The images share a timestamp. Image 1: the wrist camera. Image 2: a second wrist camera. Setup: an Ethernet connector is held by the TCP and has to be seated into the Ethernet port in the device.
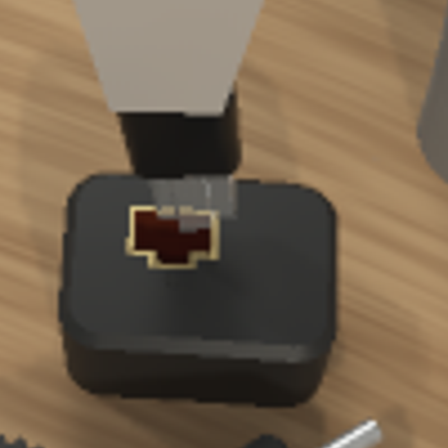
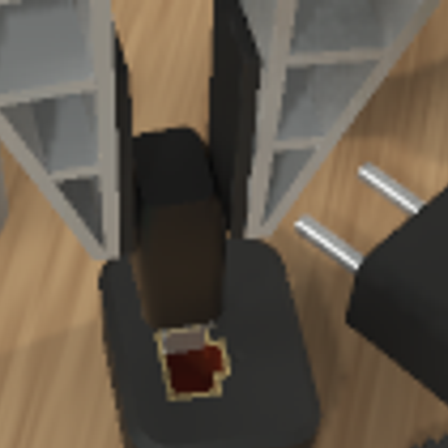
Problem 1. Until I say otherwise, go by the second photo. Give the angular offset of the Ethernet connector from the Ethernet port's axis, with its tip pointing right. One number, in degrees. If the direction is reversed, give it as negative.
1

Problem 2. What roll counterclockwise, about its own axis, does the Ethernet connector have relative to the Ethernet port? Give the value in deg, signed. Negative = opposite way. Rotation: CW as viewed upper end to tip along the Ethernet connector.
2

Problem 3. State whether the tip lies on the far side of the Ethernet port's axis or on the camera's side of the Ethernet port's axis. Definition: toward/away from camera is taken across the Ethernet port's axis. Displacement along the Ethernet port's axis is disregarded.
far side

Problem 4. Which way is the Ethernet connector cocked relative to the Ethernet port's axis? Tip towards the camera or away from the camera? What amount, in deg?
away, 8°

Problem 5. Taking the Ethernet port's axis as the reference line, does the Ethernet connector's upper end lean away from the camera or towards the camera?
towards

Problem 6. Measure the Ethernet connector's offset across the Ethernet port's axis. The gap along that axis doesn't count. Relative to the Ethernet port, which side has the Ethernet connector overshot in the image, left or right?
Left
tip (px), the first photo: (196, 201)
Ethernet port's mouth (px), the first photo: (173, 232)
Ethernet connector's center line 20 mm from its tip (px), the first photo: (182, 127)
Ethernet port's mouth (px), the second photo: (188, 362)
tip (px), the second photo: (178, 321)
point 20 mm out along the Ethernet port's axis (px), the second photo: (191, 301)
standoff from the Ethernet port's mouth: 8.7 mm
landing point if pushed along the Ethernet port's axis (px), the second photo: (177, 346)
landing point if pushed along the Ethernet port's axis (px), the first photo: (195, 227)

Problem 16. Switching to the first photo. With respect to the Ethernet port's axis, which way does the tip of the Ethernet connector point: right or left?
right

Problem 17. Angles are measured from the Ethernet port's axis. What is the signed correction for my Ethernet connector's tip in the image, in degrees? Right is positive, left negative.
-8°
